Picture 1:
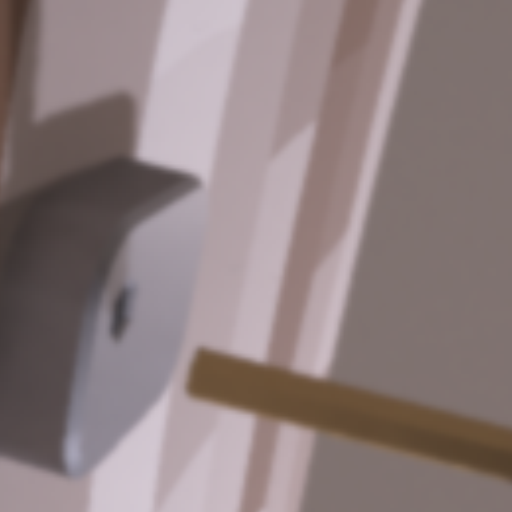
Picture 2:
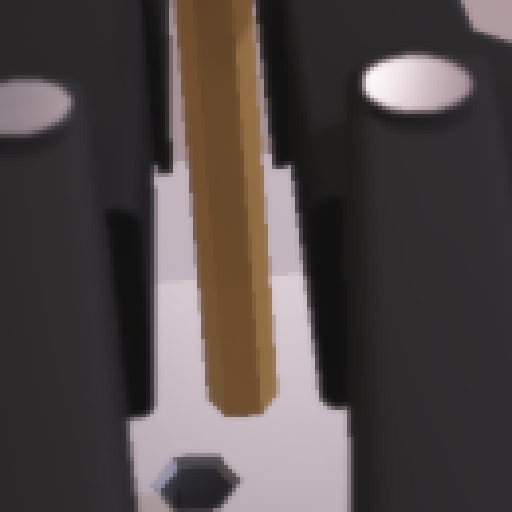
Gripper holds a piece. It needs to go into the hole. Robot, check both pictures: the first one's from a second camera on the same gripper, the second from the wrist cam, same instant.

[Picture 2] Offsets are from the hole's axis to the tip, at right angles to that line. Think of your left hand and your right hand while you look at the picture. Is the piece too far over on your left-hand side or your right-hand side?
It's too far over on the right-hand side.
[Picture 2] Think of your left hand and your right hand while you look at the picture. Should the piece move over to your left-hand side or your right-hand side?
It should move over to the left-hand side.
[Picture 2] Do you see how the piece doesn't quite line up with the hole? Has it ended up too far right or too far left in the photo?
It's ended up too far right.
